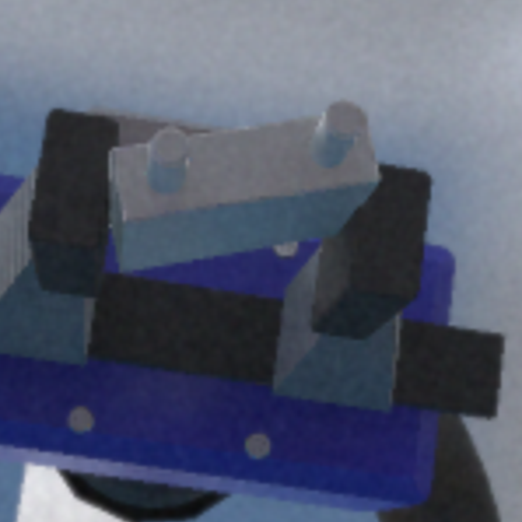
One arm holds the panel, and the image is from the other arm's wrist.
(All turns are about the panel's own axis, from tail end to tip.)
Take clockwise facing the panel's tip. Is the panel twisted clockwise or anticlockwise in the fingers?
anticlockwise
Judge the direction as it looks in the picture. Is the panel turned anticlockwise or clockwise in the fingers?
anticlockwise
